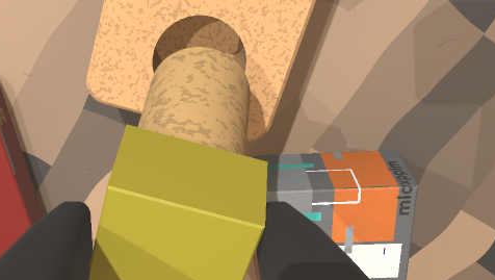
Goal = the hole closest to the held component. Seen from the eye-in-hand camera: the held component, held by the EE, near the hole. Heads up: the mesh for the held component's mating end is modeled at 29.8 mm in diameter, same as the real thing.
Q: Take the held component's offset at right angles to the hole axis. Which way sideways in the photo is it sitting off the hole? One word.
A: left
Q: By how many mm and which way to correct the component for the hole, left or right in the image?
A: 0.6 mm right
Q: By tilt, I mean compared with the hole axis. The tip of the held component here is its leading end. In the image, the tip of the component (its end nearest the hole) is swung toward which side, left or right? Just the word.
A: right
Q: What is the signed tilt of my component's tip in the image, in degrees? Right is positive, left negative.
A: 7°
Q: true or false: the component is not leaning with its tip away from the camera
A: true
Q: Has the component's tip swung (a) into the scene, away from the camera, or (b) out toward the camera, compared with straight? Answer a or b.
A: b
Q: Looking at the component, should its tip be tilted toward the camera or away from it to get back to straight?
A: away
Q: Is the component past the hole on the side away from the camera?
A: Yes
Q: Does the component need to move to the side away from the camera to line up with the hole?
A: No
